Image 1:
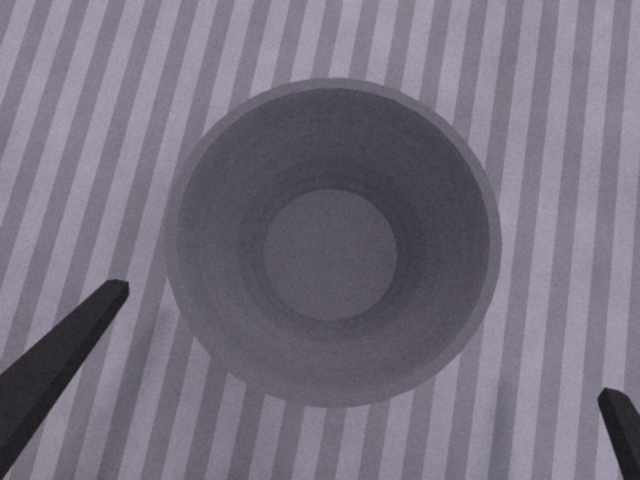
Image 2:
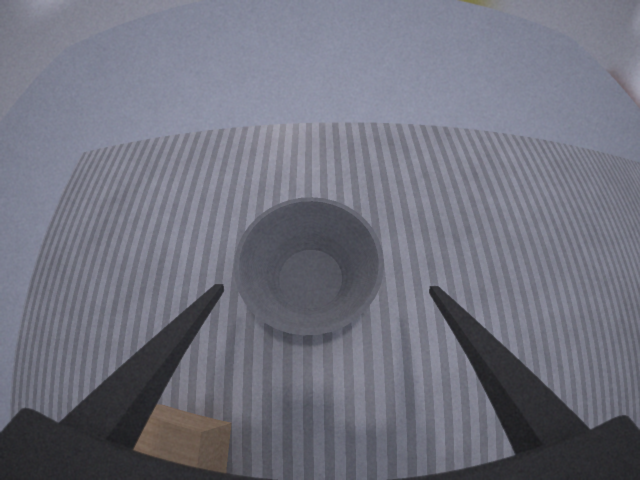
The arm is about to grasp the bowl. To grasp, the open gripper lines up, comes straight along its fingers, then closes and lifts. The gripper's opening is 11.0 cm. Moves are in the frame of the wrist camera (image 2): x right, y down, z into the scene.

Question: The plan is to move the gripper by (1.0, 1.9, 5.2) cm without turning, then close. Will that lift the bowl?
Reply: No

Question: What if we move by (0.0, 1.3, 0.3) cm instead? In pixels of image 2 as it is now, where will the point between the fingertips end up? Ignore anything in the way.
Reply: (326, 312)

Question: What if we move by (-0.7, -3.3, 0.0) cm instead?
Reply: (312, 226)

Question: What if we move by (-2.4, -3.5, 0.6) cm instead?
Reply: (282, 222)

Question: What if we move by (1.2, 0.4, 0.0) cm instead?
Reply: (349, 298)
